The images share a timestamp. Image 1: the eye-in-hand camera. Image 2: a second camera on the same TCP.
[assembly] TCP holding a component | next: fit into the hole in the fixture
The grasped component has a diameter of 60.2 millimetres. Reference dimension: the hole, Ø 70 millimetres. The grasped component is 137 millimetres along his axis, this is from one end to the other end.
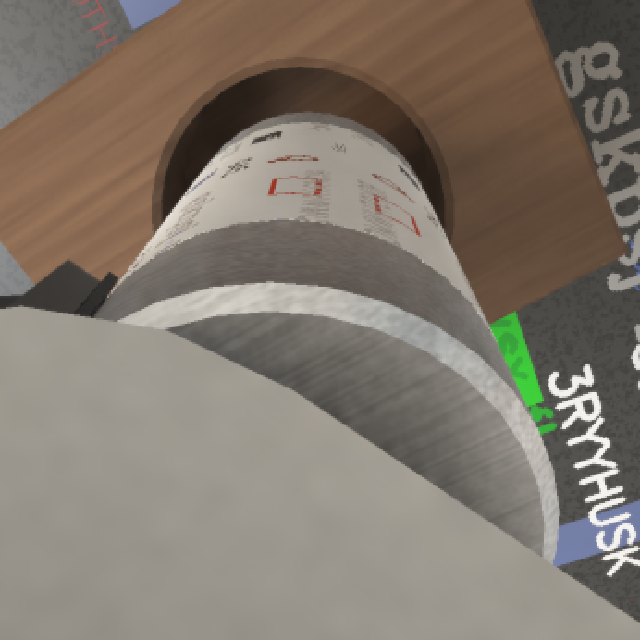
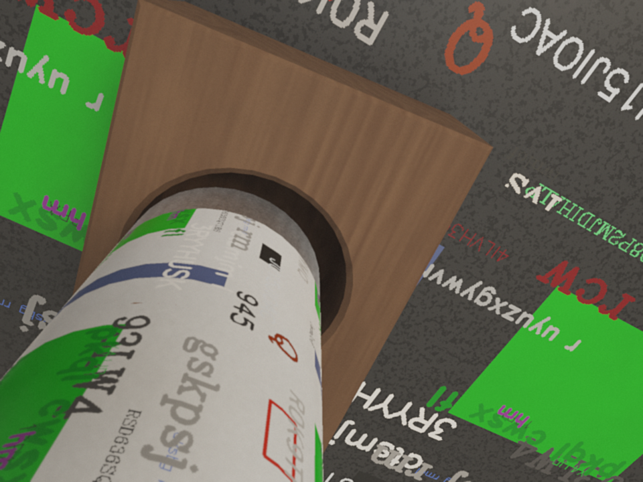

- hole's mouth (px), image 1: (303, 226)
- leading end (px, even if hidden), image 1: (309, 243)
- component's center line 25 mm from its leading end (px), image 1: (306, 274)
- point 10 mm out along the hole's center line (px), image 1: (301, 237)
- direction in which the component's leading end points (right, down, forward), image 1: [0.01, -0.51, 0.86]
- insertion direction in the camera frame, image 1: [0.00, -0.50, 0.86]
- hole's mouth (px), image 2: (235, 281)
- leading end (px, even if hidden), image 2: (222, 277)
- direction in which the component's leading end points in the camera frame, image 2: [-0.01, -0.42, 0.91]
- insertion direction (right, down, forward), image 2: [-0.01, -0.42, 0.91]
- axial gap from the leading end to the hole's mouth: 0.9 mm
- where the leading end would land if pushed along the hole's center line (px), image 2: (223, 276)
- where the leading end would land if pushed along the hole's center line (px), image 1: (309, 242)
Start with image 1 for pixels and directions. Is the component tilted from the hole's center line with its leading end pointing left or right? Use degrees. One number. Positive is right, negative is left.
0.2
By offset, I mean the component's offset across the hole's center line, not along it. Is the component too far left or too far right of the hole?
right
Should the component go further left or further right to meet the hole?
left
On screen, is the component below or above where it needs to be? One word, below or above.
below
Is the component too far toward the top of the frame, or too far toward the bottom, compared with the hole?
Too far toward the bottom
